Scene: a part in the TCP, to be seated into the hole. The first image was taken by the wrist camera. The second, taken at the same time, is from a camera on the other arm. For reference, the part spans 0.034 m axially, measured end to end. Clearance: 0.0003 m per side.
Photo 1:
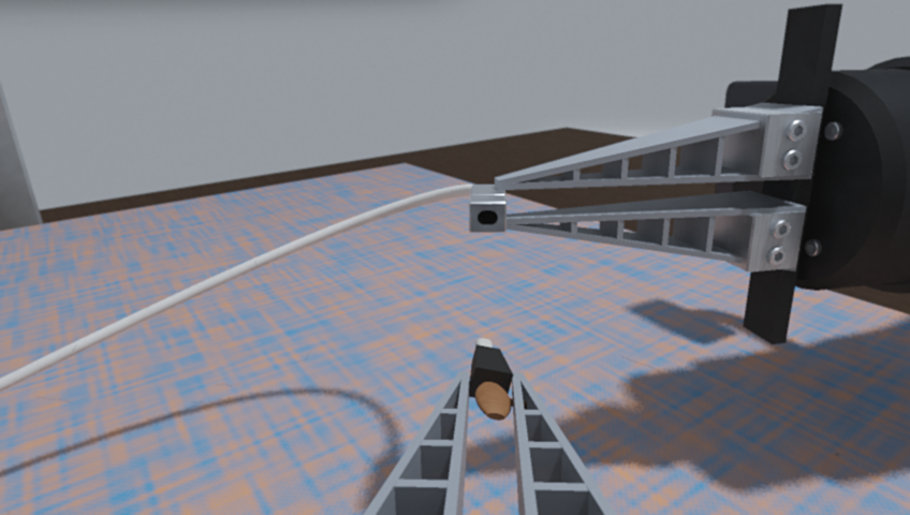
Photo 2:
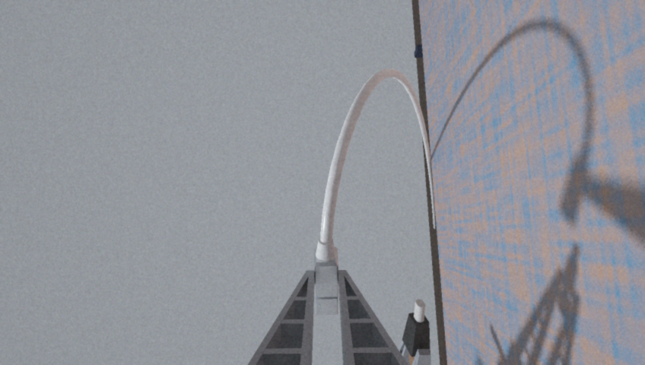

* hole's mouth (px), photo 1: [487, 217]
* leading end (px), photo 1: [483, 343]
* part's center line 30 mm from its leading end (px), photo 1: [494, 405]
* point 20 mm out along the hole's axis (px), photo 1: [487, 240]
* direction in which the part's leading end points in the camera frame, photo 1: [-0.03, -0.31, 0.95]
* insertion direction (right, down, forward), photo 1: [0.06, -0.31, 0.95]
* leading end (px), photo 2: [420, 303]
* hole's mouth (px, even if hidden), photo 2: [326, 305]
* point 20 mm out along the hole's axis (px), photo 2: [327, 341]
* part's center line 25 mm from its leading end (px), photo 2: [415, 352]
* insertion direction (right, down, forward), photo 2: [-0.01, -0.86, -0.51]
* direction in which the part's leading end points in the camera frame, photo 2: [-0.02, -0.90, -0.43]
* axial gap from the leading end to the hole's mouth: 0.5 mm
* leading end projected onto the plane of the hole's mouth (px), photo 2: [420, 302]
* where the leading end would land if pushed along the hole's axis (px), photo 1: [483, 342]

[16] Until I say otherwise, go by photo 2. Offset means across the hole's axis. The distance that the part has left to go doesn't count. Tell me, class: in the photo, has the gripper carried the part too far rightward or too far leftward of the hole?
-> It has carried it too far rightward.

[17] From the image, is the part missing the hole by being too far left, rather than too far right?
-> No

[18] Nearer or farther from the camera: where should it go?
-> nearer

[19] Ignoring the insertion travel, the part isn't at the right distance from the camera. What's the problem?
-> It's too far from the camera.

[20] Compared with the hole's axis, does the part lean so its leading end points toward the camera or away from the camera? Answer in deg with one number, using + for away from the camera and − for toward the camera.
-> 5

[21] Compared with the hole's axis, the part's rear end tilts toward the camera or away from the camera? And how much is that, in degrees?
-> toward, 5°

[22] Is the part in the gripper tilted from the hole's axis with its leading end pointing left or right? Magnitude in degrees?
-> left, 1°

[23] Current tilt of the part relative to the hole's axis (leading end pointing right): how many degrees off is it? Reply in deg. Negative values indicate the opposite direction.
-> -1

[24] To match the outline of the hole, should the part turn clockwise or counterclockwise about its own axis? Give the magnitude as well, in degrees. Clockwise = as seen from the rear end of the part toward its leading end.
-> counterclockwise, 13°

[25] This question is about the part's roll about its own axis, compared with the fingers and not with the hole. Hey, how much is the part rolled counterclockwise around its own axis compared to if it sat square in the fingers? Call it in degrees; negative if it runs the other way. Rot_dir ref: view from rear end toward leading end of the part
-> -13
